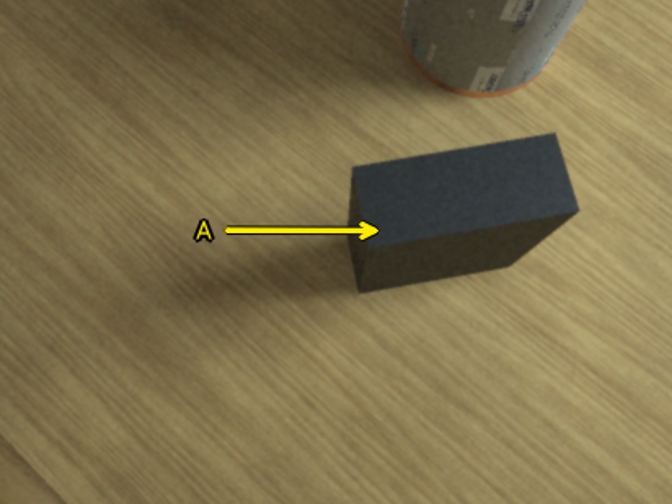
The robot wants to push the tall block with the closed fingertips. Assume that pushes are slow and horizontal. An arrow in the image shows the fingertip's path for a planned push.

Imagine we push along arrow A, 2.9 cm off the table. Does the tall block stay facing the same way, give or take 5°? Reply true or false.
true
